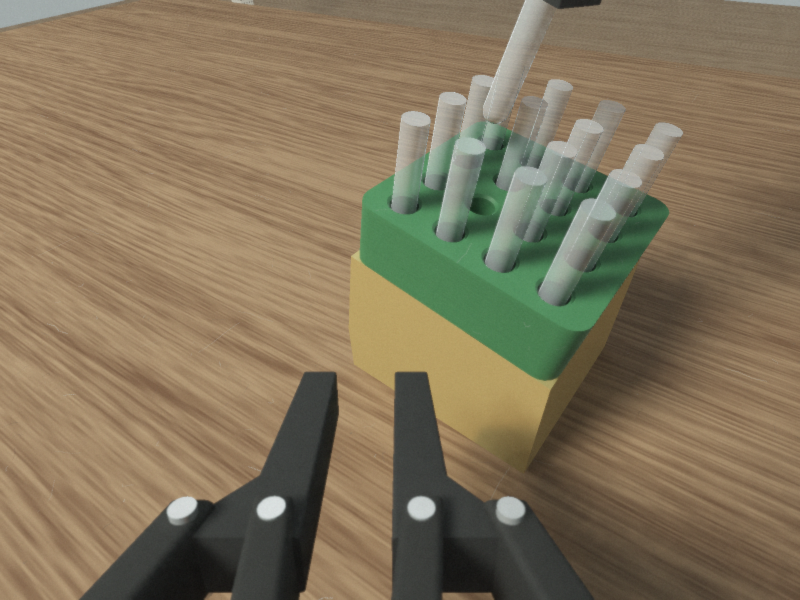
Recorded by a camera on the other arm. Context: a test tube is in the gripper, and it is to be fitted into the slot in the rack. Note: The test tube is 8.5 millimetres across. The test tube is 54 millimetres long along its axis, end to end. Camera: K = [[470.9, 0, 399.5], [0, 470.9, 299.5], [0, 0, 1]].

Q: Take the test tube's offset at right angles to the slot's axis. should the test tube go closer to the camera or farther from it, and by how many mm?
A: closer to the camera, 10 mm
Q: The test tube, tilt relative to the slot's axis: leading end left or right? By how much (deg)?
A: 8° left
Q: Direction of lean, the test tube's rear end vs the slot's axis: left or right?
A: right
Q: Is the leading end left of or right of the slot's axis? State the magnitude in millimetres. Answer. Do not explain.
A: 4 mm left
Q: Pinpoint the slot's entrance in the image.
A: (481, 204)
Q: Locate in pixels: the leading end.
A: (491, 121)
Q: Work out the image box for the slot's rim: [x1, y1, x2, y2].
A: [467, 195, 495, 213]
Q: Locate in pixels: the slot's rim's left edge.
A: (467, 200)
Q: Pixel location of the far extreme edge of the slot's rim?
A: (483, 195)
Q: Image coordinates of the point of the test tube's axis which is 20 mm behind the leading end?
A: (518, 58)
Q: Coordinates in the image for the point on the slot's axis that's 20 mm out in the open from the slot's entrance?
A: (496, 152)
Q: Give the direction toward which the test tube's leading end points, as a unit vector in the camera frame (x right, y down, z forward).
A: [-0.24, 0.63, 0.74]
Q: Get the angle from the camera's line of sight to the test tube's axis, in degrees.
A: 66
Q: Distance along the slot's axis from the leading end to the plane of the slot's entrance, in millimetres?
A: 24 mm
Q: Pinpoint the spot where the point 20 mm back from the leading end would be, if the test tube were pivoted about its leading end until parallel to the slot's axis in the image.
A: (508, 56)
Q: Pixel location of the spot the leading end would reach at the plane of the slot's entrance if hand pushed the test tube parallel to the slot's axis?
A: (474, 184)
